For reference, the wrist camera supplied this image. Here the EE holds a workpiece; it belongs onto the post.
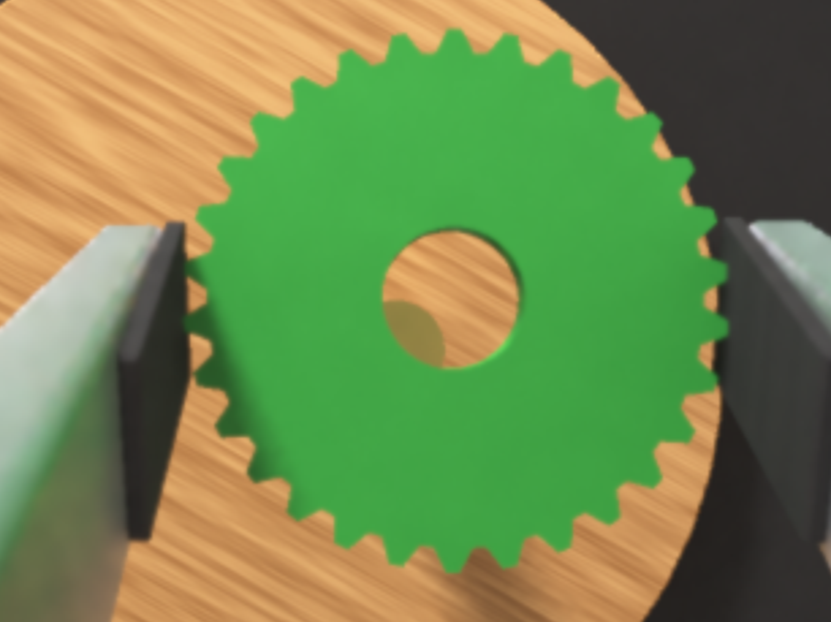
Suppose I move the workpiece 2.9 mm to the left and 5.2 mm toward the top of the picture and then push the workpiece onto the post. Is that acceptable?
Not yet. That move goes the wrong way. Tilt the workpiece's rear end 2° to the right, pivoting on its leading end. Move the workpiece 2.9 mm to the left and 5.2 mm toward the bottom of the picture. Then push it straight on.
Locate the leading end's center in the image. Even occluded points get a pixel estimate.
(449, 300)
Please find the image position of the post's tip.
(395, 349)
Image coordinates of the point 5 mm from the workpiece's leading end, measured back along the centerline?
(452, 298)
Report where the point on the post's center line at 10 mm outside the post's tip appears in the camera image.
(400, 349)
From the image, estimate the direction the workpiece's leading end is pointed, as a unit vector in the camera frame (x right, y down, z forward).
[0.04, 0.05, 1.00]
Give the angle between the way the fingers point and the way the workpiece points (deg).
22°
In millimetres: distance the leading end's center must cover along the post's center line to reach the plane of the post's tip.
Hard to tell from nearly end-on: roughly 24 to 45 mm. A side view would help.
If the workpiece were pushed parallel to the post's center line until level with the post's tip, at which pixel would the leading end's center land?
(417, 309)
